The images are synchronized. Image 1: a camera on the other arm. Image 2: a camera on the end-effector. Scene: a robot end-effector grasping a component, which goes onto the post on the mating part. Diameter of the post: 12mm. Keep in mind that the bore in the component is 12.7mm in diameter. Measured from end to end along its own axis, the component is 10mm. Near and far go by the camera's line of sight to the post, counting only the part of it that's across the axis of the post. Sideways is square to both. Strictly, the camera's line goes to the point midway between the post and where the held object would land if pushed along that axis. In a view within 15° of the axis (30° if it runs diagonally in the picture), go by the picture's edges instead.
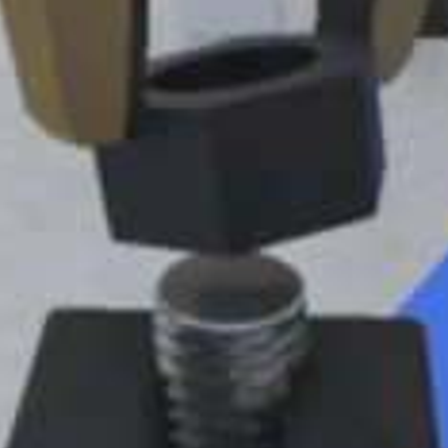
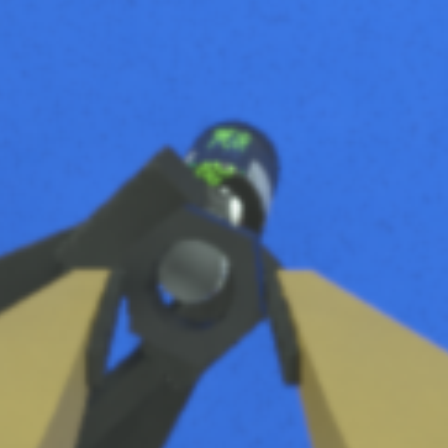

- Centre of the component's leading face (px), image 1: (252, 205)
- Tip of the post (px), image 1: (230, 285)
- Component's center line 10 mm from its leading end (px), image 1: (232, 70)
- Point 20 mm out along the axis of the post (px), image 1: (230, 25)
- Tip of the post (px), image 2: (188, 266)
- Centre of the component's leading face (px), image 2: (200, 278)
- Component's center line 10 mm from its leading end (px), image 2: (190, 285)
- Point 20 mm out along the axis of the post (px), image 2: (167, 315)
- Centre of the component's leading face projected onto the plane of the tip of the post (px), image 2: (205, 265)
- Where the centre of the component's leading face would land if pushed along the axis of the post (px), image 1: (251, 271)
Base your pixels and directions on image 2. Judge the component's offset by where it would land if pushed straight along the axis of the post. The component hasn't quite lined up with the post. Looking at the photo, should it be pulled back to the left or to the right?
It should be pulled back to the left.
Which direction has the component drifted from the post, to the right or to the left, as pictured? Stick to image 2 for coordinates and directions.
It has drifted to the right.
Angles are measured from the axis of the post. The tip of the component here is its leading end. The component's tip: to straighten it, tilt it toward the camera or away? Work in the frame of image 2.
Toward, by 13°.
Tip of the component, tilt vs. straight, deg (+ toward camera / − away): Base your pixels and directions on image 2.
-13°
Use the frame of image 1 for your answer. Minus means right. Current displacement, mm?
-1.7 mm
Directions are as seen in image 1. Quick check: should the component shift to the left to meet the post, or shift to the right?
It should shift to the left.
